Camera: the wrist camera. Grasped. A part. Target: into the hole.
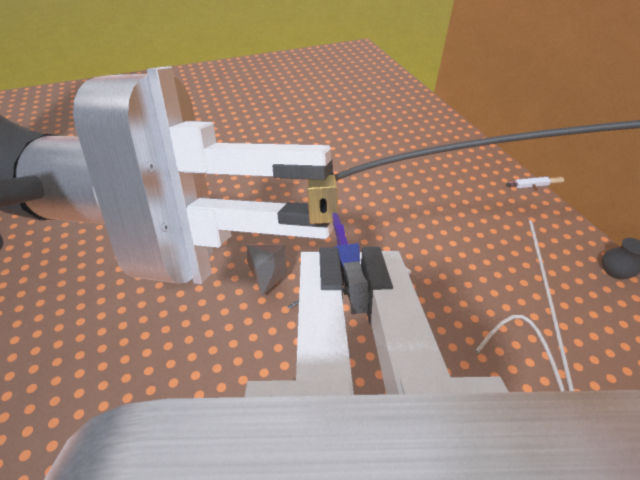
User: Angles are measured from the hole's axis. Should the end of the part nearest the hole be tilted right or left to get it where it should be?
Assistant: right
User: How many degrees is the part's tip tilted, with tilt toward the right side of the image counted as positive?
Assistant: -3°
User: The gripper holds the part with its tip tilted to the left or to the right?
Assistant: The tip is tilted to the left.
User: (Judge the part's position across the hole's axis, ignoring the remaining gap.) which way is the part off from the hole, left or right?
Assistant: right
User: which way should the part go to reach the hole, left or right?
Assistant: left
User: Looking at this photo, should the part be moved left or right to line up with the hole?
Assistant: It should be moved left.
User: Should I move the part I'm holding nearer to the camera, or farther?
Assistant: I should move it nearer.
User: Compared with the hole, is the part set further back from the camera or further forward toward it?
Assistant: Further back
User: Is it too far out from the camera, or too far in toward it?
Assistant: Too far out from the camera, 6.2 mm.
